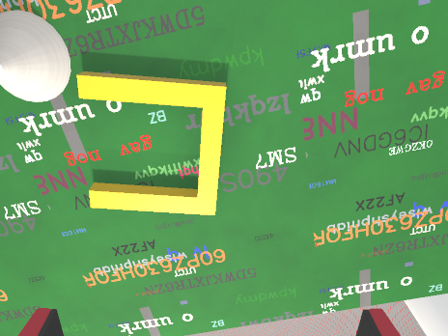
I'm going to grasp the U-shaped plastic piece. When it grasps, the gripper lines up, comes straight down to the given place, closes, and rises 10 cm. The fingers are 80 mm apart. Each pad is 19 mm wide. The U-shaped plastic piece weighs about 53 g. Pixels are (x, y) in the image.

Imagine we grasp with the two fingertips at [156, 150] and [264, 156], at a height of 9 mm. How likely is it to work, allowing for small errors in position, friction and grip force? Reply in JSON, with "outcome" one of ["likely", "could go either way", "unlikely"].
{"outcome": "likely"}
